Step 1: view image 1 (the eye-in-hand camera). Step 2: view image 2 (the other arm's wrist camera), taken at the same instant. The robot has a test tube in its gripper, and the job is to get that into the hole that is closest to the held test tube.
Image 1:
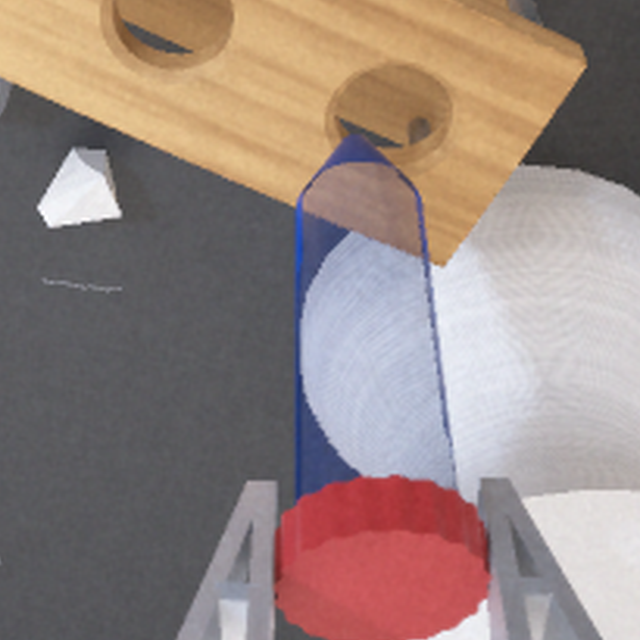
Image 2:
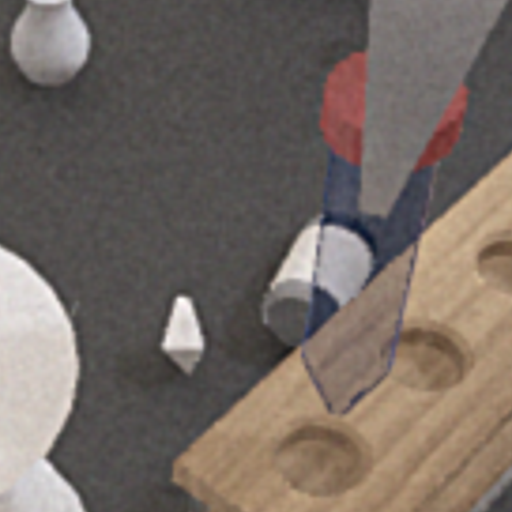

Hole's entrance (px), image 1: [394, 122]
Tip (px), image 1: [354, 145]
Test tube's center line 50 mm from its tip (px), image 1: [368, 359]
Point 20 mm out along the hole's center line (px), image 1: [401, 186]
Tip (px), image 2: [337, 408]
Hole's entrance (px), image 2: [321, 455]
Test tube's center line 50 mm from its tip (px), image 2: [366, 250]
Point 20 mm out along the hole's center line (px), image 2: [336, 401]
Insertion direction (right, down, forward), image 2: [0.00, 0.55, 0.83]
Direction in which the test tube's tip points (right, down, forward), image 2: [0.05, 0.56, 0.83]
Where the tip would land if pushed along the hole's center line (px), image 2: [331, 433]
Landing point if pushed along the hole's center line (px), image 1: [353, 116]

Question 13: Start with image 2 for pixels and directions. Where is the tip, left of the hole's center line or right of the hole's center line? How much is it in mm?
Right, 1 mm

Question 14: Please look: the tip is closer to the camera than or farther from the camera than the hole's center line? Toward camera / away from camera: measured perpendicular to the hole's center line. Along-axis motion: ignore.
Farther

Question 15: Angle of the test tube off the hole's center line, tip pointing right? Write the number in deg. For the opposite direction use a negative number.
3

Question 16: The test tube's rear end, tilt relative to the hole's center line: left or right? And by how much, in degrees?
Left, 3°
